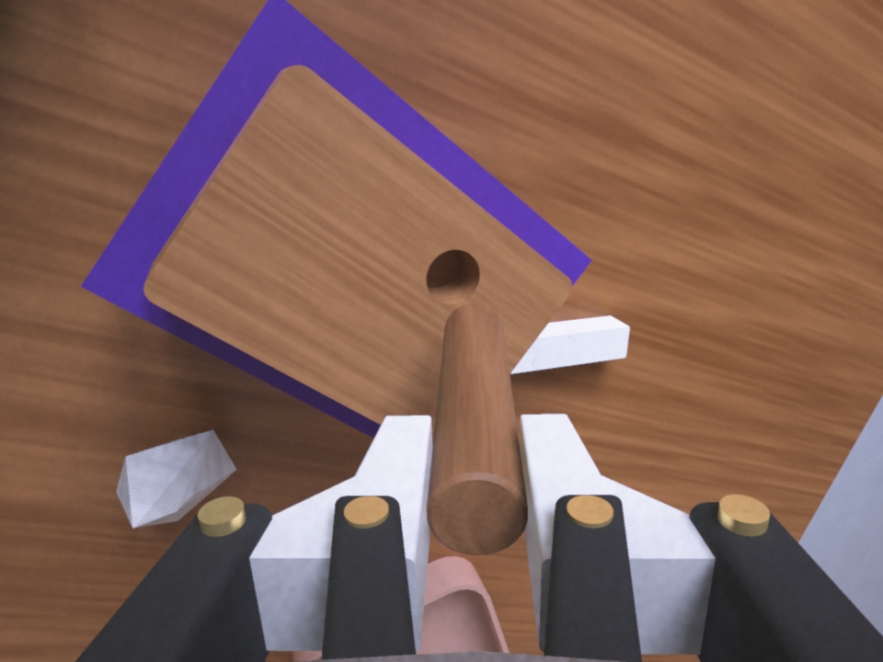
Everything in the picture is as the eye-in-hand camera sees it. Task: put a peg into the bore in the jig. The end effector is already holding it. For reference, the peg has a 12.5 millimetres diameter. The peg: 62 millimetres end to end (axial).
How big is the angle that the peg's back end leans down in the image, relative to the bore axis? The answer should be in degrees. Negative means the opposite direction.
1
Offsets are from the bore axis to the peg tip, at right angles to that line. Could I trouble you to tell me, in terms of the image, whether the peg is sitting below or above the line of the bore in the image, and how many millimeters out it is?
Below, 8 mm
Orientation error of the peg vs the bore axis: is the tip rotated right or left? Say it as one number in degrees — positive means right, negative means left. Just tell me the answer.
21
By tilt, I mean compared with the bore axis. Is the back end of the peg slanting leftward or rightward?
It slants leftward.
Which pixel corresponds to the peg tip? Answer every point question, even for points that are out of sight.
(473,330)
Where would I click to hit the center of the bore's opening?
(453,277)
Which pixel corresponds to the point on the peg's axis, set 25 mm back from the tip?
(474,382)
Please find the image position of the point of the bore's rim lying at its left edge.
(426,279)
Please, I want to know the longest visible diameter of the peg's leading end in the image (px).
52
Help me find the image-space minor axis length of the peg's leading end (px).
48
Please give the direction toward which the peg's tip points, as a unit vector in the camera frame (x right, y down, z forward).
[0.04, -0.37, 0.93]
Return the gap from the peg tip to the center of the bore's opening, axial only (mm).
13
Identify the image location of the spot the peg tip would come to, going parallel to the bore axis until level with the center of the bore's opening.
(454,311)
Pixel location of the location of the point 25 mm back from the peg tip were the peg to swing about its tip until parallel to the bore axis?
(523,378)
